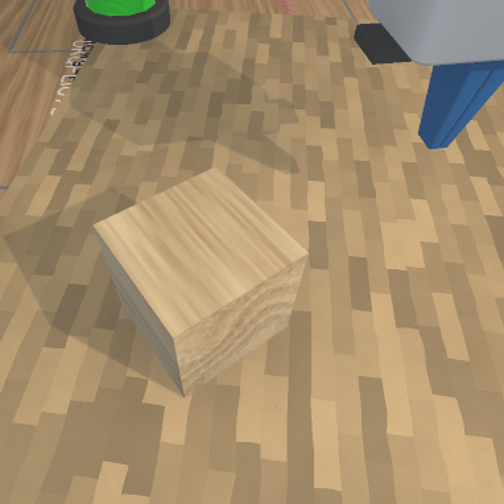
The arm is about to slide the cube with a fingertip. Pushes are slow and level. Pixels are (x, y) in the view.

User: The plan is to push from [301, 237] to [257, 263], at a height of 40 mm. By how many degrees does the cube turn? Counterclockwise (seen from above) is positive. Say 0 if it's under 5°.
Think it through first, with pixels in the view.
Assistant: In the view, it goes mostly left.
The center of mass is at [200, 281]. Projected to the push's height, it's at [199, 268].
The push's line passes below the center of mass.
Pushing left, below the center of mass, turns it clockwise.
Answer: -14
